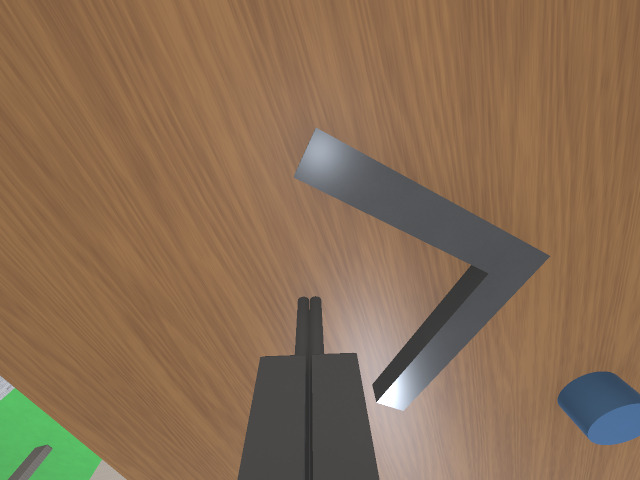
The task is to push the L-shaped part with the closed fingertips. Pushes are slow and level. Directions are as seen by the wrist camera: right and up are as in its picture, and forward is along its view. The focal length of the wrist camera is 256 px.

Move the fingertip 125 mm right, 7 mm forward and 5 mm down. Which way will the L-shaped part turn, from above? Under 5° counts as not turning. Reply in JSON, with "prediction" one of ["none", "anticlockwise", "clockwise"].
{"prediction": "anticlockwise"}

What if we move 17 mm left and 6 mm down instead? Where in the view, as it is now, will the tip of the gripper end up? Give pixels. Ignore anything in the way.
[274, 316]

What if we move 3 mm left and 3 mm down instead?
[304, 310]
